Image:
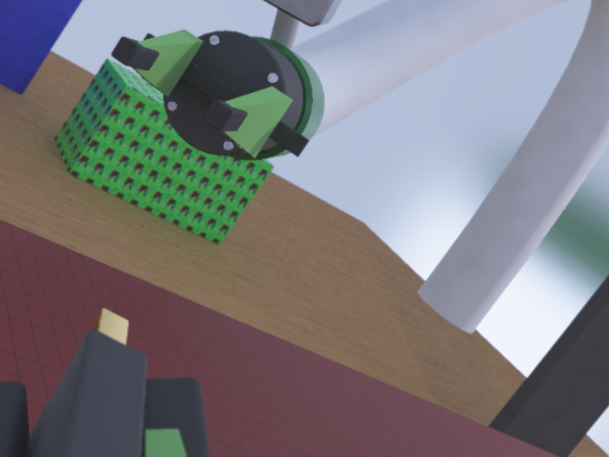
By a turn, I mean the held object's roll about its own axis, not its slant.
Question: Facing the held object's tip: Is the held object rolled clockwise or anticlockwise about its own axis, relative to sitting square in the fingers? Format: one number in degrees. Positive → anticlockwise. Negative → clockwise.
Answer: +29.3
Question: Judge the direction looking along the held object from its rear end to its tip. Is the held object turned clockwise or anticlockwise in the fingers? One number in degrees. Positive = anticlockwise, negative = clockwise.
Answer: -29.3
